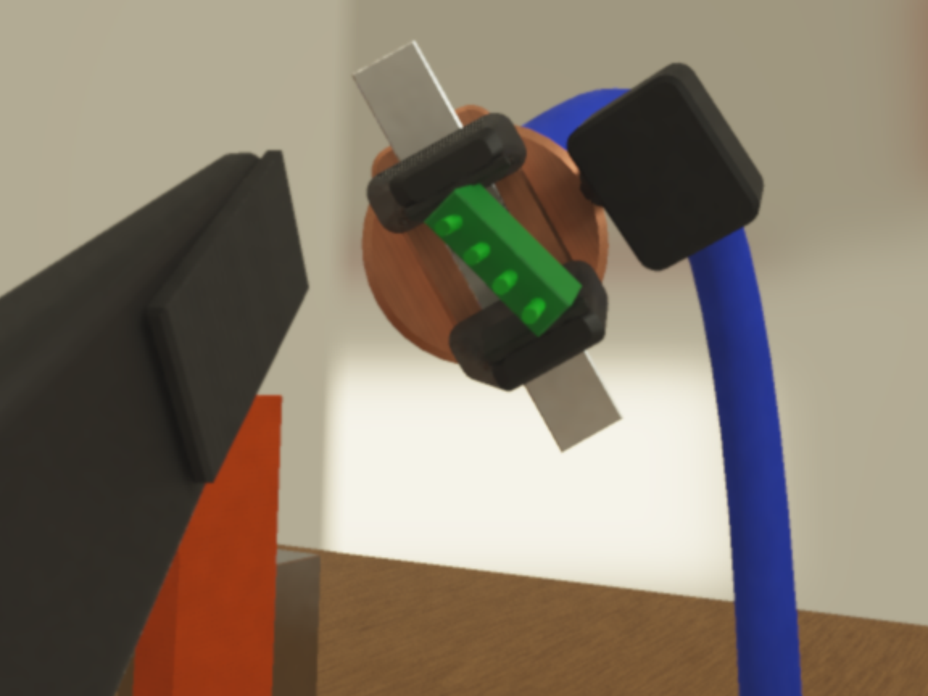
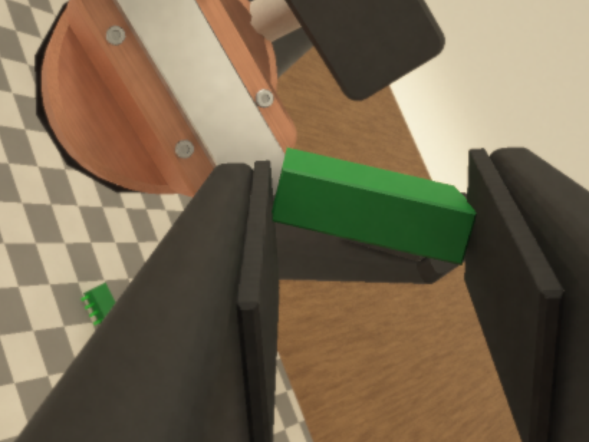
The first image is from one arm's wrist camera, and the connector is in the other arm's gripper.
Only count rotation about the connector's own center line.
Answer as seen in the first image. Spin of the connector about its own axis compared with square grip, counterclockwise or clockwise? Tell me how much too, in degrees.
16° counterclockwise
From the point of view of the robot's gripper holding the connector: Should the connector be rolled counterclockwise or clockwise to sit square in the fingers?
Counterclockwise
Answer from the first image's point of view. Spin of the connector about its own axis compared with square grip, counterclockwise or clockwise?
Counterclockwise
